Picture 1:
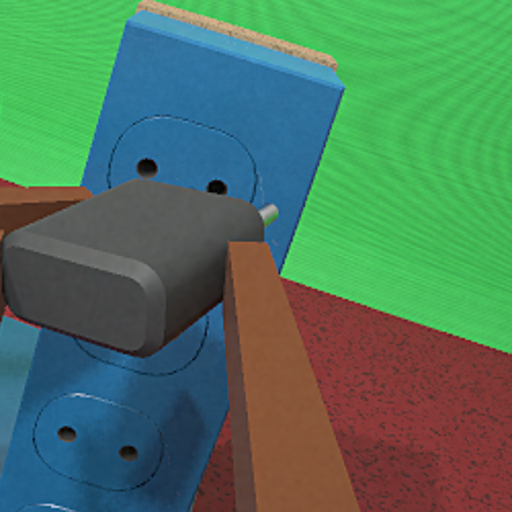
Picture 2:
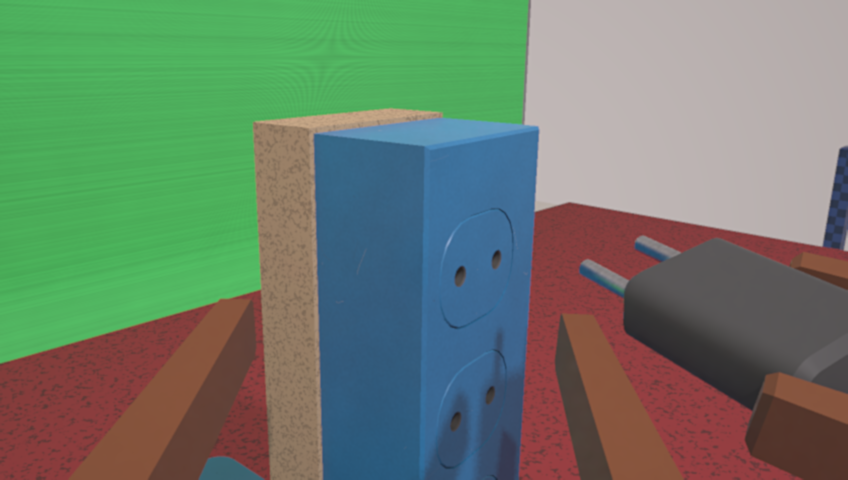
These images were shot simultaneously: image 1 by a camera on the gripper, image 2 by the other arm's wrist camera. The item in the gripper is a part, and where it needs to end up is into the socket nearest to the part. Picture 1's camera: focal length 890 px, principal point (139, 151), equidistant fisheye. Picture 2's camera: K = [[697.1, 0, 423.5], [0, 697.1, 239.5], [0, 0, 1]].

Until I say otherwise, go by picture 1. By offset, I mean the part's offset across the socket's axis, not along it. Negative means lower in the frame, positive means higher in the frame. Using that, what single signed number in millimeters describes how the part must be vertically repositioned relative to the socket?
-3.6 mm

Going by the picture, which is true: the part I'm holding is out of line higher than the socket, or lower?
higher

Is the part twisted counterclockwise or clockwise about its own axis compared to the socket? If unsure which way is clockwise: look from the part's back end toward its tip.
counterclockwise
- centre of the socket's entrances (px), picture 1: (181, 179)
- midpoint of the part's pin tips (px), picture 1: (231, 203)
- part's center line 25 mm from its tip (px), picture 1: (177, 235)
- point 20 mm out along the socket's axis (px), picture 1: (176, 201)
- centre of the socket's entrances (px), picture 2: (479, 267)
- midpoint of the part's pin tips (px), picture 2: (612, 254)
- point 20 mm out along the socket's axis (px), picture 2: (546, 282)
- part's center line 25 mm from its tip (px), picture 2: (691, 294)
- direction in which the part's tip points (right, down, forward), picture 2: [-0.51, -0.35, 0.79]
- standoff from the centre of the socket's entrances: 32.5 mm
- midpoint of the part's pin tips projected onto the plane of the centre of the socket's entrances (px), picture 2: (501, 234)
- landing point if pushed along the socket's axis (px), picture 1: (232, 167)
